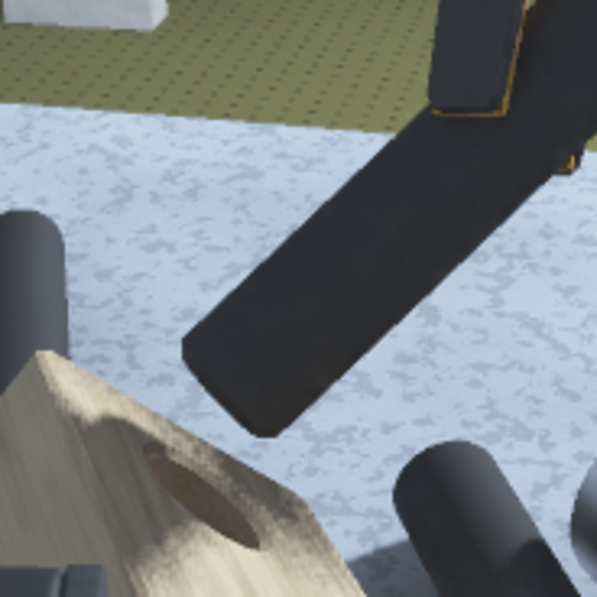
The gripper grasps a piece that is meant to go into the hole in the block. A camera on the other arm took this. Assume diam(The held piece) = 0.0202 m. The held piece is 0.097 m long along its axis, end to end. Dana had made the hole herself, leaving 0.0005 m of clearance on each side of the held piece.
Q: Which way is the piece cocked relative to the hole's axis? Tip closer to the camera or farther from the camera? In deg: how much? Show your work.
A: If it were straight, the piece would be seen about 77° from end-on
It's seen about 83° from end-on
Its tail end leans 83 - 77 = 6° farther from the camera, so its tip points closer to the camera
=> 6 degrees closer
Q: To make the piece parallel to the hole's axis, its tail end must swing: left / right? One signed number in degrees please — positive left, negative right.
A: 7
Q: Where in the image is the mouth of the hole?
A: (208, 496)
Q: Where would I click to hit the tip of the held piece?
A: (220, 396)
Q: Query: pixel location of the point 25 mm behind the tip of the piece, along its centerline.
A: (344, 279)
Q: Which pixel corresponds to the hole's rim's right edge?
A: (263, 541)
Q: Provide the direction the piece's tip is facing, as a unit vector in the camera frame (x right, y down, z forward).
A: [-0.72, 0.69, 0.01]
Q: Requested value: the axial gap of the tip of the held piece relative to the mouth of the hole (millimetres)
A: 11.9
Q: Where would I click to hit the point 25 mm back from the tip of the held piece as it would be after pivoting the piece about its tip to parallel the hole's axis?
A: (327, 265)
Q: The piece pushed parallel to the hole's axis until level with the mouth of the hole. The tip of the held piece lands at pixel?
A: (170, 456)
